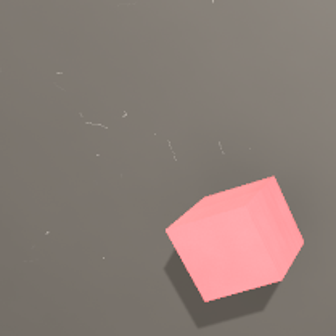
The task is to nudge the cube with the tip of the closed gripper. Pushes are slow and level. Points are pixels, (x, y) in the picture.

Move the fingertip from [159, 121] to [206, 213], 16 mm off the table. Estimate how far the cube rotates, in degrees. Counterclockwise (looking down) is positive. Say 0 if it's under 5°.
8
